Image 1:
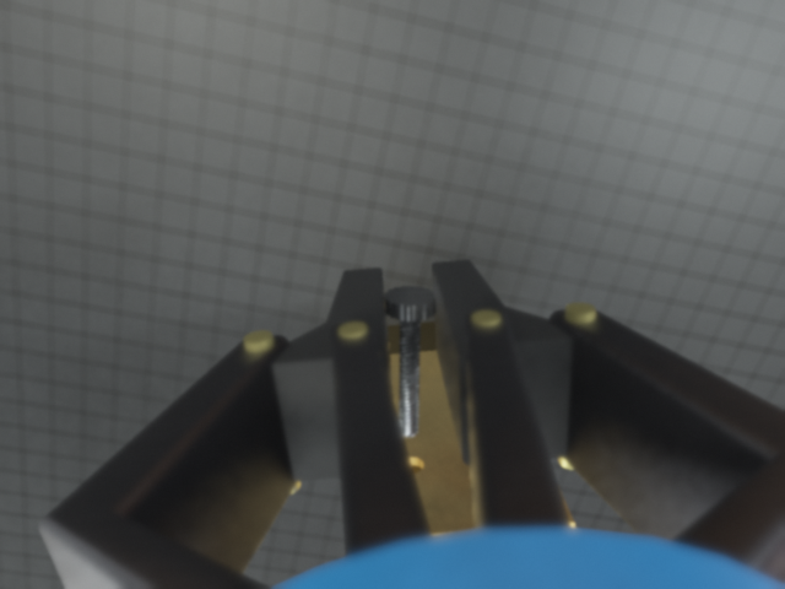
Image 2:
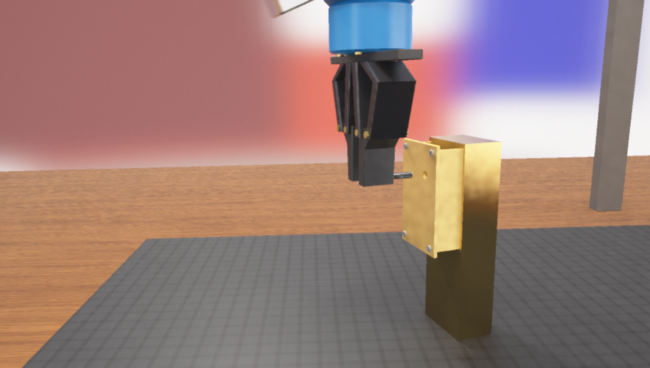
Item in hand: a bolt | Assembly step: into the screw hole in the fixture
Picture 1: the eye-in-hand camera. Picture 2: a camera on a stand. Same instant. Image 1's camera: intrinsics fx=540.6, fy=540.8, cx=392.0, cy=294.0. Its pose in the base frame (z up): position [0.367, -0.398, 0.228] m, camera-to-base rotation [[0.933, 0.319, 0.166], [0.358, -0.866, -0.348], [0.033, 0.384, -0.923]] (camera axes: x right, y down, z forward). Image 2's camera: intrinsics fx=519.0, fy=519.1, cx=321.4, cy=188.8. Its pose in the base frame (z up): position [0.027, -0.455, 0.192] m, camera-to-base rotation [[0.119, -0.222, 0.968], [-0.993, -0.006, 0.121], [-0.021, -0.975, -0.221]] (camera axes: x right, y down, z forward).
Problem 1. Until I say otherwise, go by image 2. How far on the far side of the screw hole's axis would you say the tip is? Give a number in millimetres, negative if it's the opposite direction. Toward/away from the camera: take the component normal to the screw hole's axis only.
-0.2
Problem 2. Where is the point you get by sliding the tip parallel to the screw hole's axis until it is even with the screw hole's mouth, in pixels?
[425, 173]
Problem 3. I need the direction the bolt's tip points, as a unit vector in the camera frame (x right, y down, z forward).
[0.97, -0.08, 0.23]
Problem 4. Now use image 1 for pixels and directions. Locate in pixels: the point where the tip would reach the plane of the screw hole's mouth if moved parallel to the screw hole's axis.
[411, 467]
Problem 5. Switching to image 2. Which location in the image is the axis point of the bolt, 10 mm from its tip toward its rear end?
[398, 175]
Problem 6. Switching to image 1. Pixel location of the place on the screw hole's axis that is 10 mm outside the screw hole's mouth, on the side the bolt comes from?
[408, 433]
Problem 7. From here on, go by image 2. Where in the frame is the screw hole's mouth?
[424, 174]
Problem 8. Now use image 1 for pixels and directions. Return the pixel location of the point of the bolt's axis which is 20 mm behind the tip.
[409, 361]
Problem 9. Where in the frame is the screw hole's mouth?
[411, 465]
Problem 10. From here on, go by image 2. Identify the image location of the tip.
[411, 174]
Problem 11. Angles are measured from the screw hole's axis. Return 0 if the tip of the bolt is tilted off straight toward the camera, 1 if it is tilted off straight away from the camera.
0
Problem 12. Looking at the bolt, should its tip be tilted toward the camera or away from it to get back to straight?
away
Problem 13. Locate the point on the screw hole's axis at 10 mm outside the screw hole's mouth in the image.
[412, 175]
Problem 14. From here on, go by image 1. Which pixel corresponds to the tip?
[408, 431]
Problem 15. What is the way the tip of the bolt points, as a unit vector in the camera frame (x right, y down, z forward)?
[0.00, 0.92, 0.38]
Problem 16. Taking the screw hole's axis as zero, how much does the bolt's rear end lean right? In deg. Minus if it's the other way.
4.6
